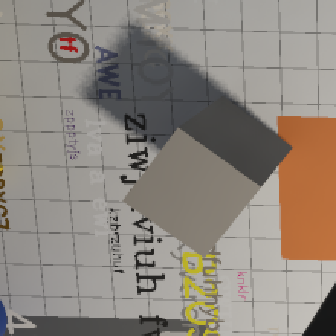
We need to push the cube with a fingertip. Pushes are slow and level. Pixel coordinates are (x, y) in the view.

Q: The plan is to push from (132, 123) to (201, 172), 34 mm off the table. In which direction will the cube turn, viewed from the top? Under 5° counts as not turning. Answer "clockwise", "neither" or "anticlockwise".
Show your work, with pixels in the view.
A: In the view, it goes mostly right.
The center of mass is at (214, 172). Projected to the push's height, it's at (208, 177).
The push's line passes through the center of mass.
Pushing right, through the center of mass, slides it with almost no turn.
Answer: neither
